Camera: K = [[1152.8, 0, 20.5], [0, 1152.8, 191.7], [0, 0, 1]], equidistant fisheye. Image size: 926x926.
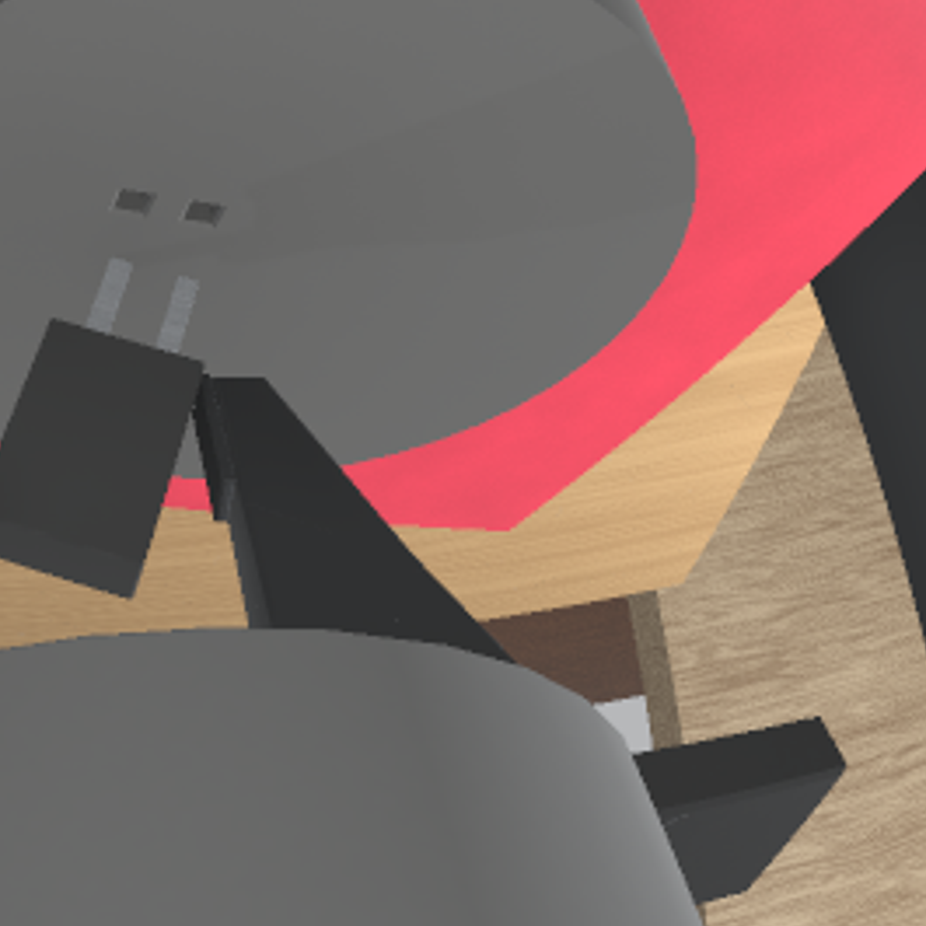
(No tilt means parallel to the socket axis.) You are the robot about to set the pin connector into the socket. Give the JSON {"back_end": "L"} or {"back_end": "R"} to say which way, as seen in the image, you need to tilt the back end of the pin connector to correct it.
{"back_end": "R"}

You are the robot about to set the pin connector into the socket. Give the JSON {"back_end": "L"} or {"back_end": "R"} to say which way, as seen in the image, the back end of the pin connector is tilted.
{"back_end": "L"}

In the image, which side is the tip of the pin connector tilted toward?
Right

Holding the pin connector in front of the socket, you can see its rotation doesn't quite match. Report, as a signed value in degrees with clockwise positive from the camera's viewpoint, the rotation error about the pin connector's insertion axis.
-10 degrees

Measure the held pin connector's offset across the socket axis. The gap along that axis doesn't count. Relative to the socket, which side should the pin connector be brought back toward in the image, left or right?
Right

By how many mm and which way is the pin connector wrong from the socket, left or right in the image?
1.9 mm left

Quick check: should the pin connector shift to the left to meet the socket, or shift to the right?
It should shift to the right.

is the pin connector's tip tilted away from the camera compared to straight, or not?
yes

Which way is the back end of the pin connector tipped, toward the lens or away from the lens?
Toward the lens

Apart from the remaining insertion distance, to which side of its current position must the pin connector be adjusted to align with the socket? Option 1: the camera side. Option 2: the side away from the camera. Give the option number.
1

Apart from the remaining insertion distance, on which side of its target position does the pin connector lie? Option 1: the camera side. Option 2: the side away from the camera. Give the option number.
2

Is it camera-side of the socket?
No.
